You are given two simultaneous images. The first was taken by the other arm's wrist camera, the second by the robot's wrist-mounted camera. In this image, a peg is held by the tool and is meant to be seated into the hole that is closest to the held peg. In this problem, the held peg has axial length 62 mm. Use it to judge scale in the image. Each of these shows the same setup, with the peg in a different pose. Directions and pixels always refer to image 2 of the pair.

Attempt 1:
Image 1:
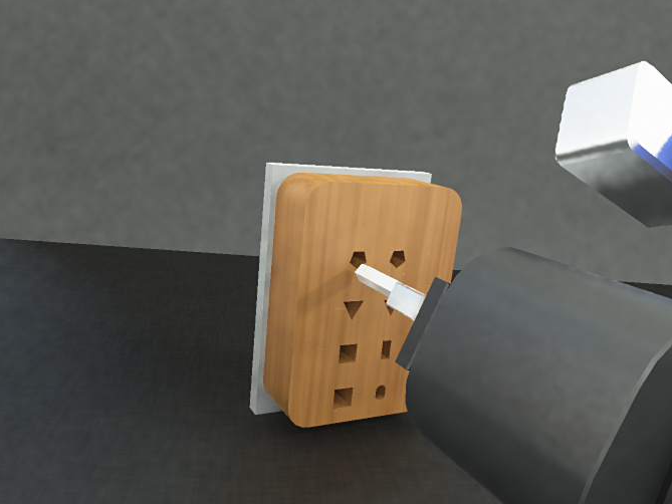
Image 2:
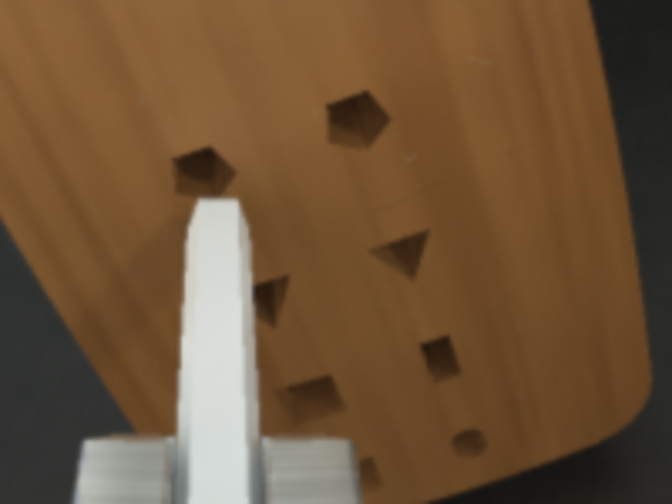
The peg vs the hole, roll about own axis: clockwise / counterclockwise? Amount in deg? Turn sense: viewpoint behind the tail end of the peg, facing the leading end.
21 degrees clockwise

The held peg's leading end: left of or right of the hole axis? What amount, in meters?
0.002 m right
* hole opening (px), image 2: (202, 175)

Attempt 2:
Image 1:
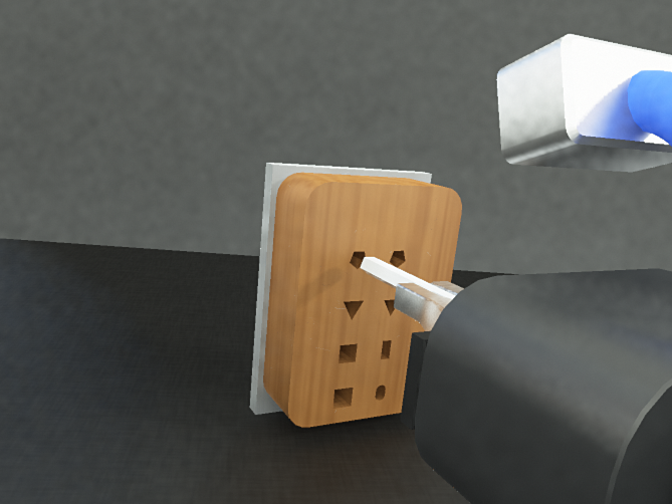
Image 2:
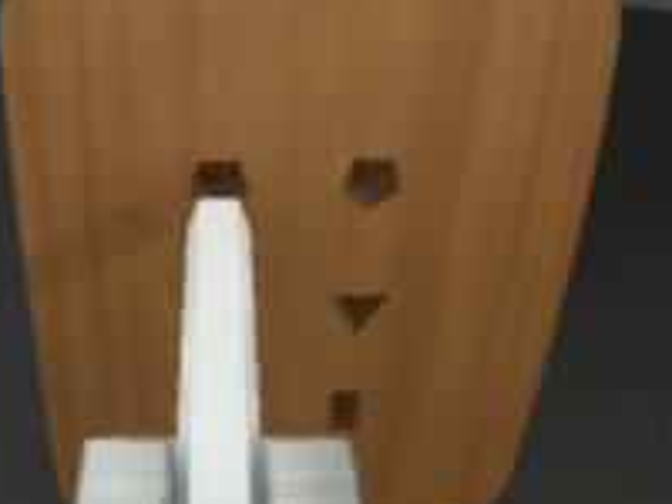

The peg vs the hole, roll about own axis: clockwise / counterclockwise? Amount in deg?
0 degrees

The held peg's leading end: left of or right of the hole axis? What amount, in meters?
0.000 m
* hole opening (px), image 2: (218, 184)

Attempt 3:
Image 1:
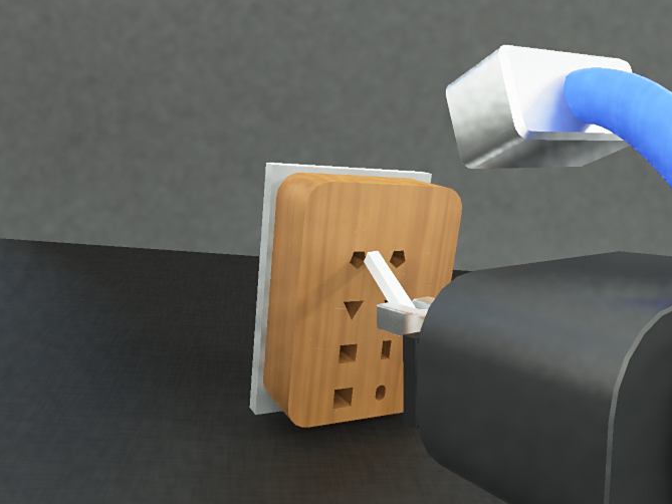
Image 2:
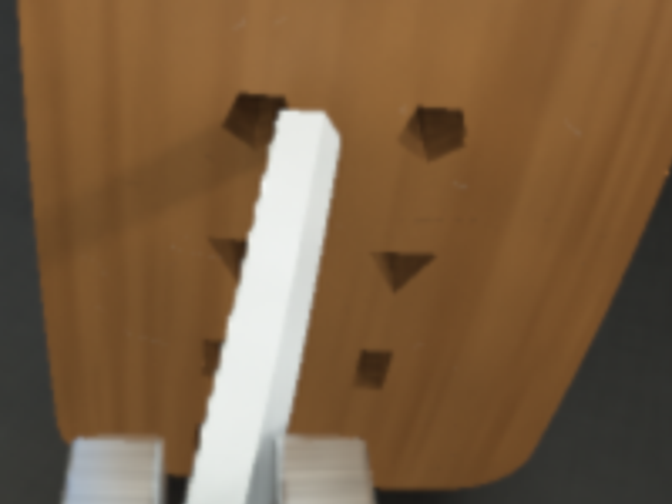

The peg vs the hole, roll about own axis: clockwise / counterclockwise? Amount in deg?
11 degrees counterclockwise

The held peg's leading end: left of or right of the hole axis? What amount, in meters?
0.005 m right
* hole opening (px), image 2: (259, 120)

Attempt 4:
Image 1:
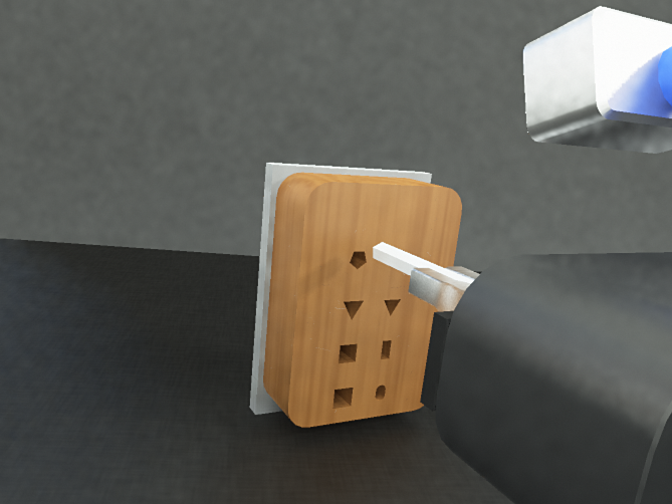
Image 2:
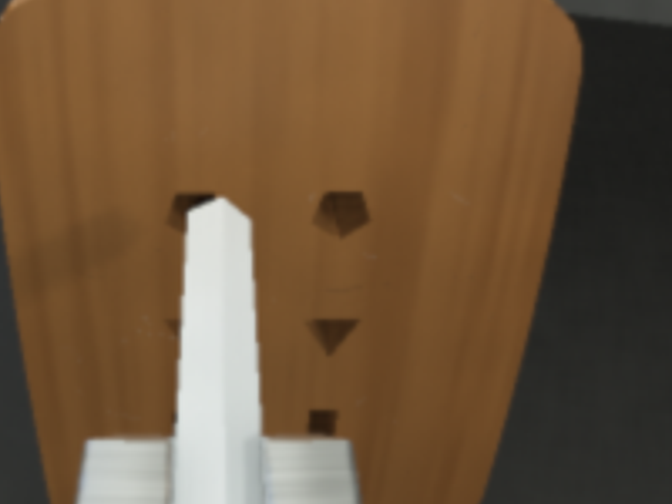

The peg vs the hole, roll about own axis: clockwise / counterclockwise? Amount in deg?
27 degrees counterclockwise

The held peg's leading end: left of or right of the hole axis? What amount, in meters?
0.003 m right
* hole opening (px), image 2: (195, 215)
